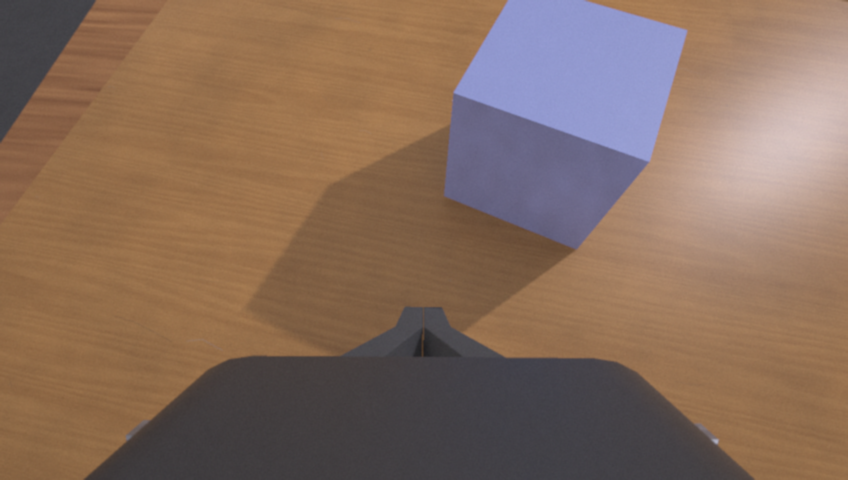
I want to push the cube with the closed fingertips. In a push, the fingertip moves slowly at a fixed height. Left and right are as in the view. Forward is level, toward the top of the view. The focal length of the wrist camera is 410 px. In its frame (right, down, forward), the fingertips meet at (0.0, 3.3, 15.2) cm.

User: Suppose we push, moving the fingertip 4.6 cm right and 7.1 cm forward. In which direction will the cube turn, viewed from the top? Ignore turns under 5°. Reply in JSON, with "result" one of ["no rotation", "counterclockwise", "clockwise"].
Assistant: {"result": "no rotation"}
